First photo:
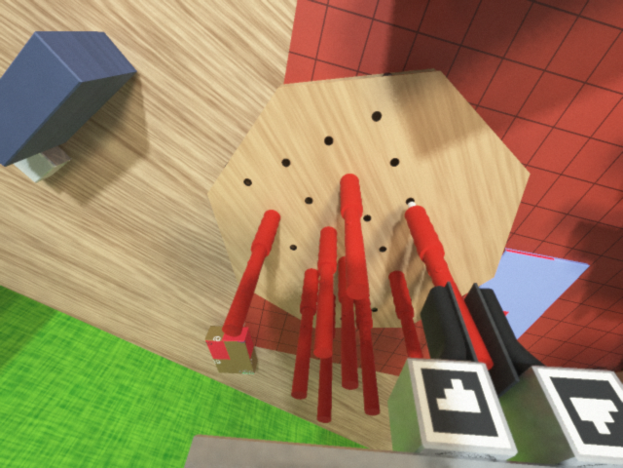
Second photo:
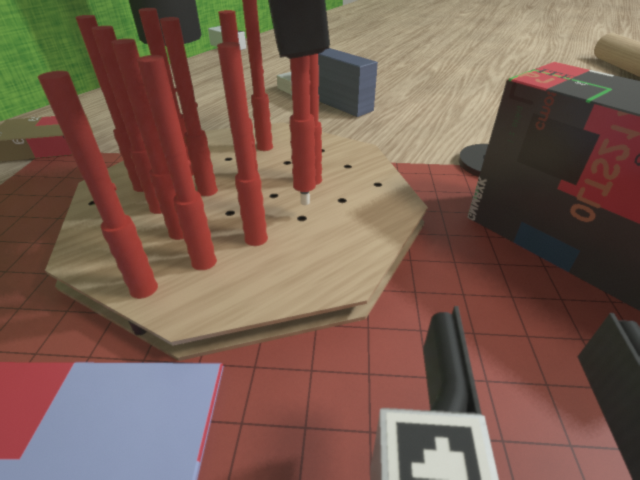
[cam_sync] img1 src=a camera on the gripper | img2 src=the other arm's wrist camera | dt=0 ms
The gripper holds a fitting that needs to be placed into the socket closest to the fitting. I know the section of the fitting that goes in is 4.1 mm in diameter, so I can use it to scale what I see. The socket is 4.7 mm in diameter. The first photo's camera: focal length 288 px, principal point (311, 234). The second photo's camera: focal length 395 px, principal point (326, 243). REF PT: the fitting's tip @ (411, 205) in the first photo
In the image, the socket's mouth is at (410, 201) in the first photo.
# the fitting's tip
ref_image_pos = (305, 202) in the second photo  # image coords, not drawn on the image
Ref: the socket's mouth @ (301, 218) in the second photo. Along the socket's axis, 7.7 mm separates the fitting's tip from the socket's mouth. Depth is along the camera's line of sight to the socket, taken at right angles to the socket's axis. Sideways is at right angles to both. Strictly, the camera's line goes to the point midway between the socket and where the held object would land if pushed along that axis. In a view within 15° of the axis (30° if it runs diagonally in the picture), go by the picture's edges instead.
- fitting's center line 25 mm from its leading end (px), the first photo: (423, 233)
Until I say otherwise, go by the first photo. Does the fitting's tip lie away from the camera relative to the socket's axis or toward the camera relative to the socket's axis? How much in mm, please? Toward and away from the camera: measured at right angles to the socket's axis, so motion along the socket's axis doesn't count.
2 mm toward
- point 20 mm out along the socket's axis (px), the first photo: (418, 221)
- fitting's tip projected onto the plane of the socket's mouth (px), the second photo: (305, 216)
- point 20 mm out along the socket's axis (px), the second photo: (300, 181)
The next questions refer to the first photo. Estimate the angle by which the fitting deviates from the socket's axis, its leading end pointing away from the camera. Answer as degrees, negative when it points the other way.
0
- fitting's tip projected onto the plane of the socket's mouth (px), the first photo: (408, 198)
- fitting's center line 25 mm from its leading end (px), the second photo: (303, 152)
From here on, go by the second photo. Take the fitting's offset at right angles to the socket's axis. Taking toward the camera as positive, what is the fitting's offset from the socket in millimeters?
-1 mm
